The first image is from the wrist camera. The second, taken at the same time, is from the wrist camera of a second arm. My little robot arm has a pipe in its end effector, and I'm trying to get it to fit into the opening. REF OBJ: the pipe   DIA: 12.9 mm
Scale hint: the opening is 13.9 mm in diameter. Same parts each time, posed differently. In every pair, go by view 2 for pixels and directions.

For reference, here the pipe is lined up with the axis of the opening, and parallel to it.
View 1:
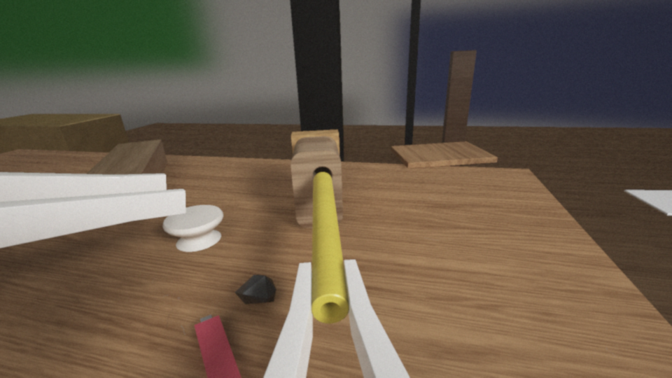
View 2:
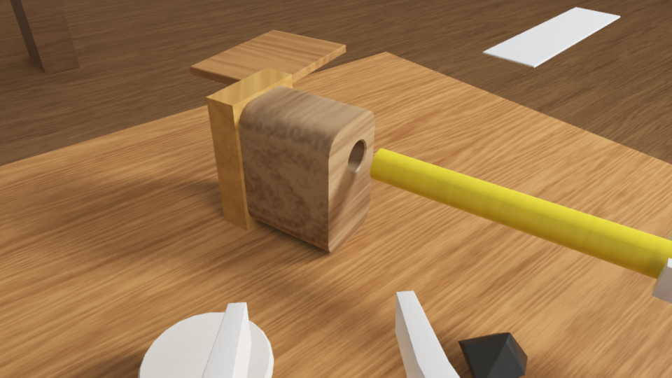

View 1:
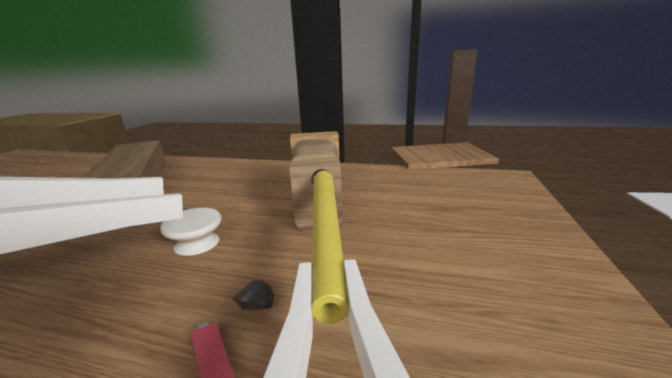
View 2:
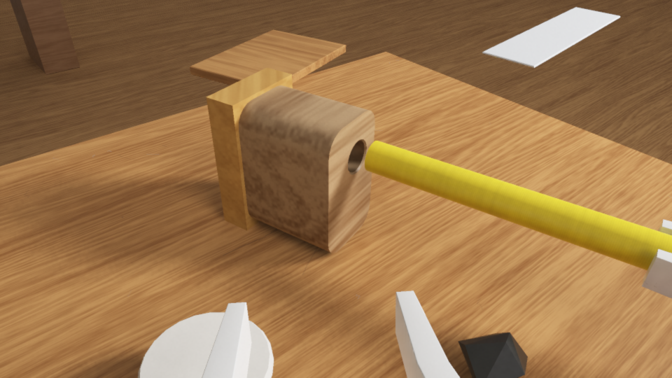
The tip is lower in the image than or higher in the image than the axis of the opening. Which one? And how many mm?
higher, 2.4 mm
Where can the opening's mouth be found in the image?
(357, 157)

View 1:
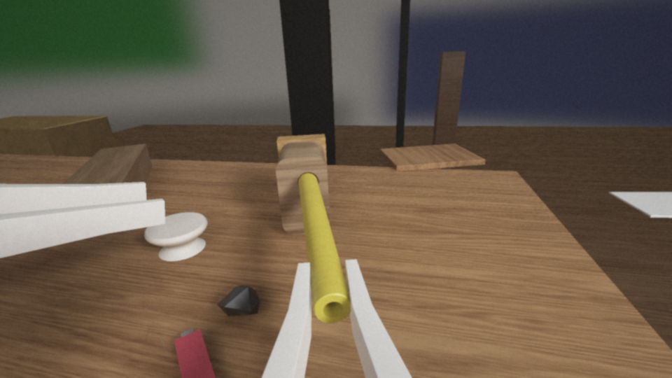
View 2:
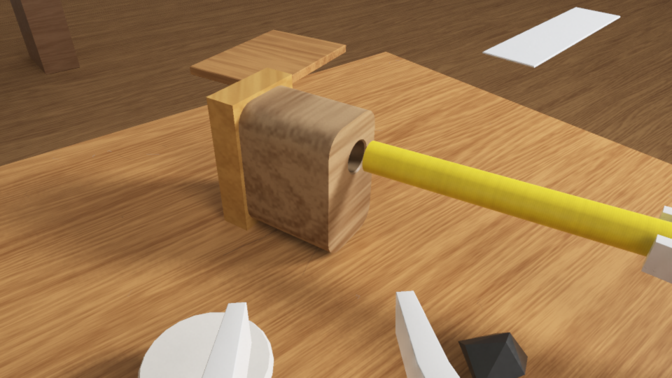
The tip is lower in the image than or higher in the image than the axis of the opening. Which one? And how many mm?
higher, 1.9 mm
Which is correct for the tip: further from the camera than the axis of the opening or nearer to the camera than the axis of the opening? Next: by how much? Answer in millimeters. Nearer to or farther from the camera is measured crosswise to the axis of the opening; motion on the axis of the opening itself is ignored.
nearer, 1.4 mm
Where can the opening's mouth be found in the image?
(357, 157)
